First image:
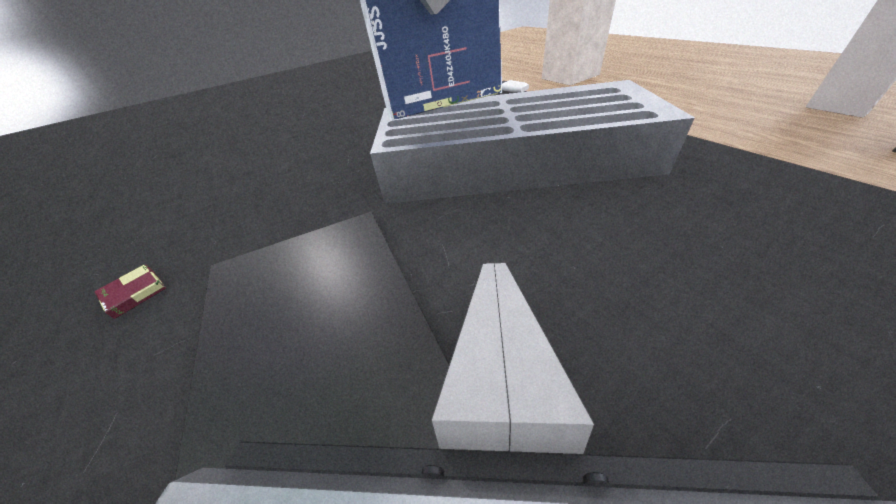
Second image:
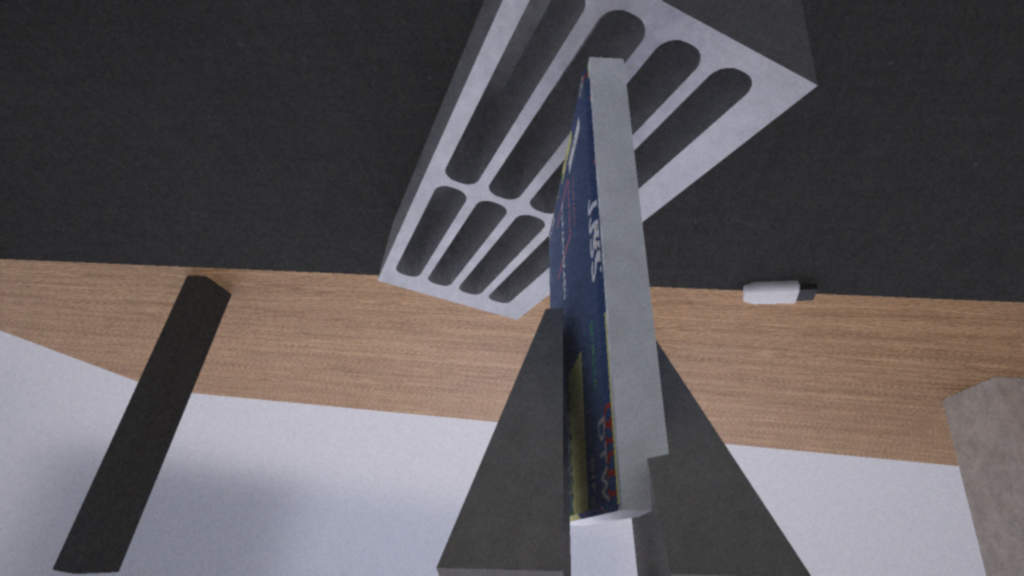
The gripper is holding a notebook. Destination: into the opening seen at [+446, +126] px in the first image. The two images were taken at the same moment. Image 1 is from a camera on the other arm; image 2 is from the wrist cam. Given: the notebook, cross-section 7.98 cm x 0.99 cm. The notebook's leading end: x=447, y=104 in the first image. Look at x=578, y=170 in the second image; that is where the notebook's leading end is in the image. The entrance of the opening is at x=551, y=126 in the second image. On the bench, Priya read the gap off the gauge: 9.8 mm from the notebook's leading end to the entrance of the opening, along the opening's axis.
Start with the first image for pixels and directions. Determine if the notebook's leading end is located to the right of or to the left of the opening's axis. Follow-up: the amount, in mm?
2 mm right
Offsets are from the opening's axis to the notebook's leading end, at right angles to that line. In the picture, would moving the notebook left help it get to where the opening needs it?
Yes
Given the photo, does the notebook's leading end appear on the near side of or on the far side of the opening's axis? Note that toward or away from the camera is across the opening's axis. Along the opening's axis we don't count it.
far side
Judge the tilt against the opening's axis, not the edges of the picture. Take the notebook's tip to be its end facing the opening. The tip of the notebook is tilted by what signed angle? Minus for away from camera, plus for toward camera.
+6°
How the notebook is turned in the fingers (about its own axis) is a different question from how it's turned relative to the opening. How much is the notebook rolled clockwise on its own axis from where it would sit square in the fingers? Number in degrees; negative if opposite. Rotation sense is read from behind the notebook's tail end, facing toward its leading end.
10
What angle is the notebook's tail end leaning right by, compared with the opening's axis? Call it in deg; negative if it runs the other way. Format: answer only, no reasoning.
-2
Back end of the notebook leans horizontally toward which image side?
Left
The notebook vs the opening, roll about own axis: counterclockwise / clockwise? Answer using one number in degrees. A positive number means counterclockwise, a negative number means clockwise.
21
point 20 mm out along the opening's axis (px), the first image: x=443, y=93
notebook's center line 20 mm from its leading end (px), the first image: x=443, y=70
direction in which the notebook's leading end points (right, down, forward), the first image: [0.14, 0.78, 0.61]
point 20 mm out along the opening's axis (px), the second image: x=544, y=179
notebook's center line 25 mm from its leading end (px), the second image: x=582, y=241
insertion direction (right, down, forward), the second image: [0.12, -0.89, 0.44]
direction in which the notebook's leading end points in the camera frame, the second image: [0.02, -0.90, 0.44]
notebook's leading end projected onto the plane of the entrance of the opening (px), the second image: x=580, y=145
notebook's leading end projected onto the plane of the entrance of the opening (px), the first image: x=449, y=119
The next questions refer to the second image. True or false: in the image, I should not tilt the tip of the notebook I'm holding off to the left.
True
